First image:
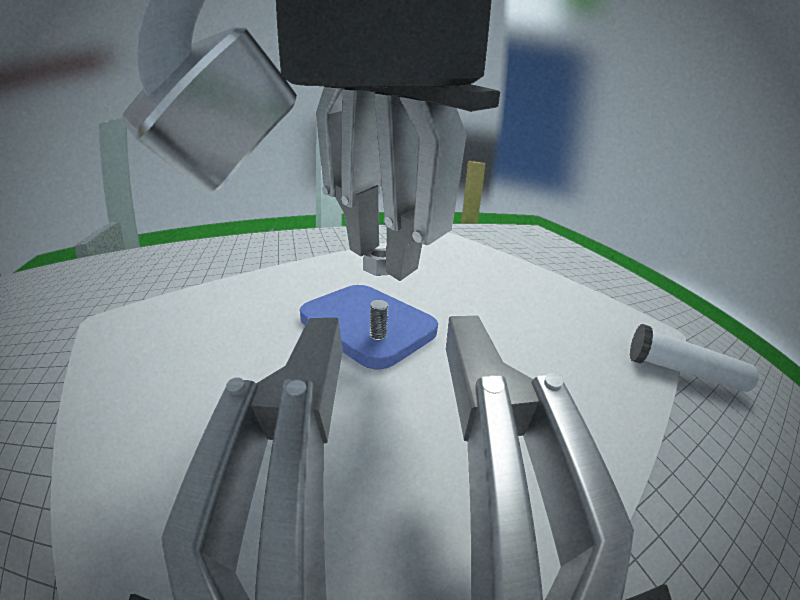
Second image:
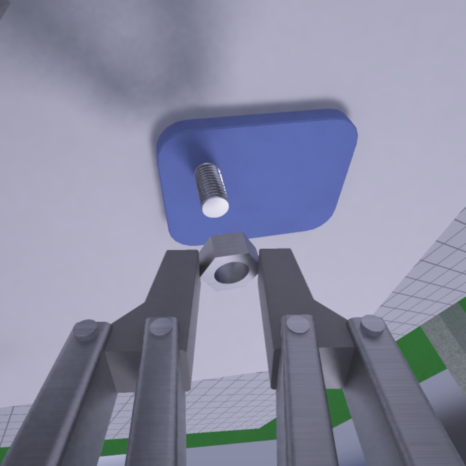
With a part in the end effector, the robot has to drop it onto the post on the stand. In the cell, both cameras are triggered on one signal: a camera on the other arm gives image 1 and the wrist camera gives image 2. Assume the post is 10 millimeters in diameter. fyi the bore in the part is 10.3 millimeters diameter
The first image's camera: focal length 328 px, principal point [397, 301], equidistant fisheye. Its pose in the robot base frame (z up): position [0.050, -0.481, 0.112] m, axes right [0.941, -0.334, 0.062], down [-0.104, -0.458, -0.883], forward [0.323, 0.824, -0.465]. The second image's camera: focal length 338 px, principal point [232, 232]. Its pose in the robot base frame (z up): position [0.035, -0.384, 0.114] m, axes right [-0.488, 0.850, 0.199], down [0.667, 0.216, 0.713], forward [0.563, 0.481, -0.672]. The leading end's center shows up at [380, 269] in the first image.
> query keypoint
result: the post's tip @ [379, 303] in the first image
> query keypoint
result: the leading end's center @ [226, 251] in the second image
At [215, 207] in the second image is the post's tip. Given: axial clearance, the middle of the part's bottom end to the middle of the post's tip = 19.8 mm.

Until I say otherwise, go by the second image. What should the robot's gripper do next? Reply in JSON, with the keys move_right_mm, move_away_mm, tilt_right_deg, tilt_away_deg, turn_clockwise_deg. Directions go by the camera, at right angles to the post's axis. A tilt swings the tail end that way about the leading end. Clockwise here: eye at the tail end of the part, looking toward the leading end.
{"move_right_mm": 0.0, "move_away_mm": 0.0, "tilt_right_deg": 0, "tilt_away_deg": 0, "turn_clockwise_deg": 0}

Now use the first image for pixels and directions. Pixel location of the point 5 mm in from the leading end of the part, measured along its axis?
[381, 260]

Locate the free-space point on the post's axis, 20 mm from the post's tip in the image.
[380, 269]

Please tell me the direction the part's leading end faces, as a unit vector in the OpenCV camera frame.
[-0.06, 0.88, 0.47]

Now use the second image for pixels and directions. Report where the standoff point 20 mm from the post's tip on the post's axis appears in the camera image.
[226, 251]

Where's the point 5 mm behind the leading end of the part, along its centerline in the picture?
[229, 263]

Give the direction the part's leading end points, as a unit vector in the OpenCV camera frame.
[-0.20, -0.71, 0.67]

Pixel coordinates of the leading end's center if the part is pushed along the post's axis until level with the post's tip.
[215, 208]

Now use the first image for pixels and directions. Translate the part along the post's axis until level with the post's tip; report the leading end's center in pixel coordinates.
[379, 303]
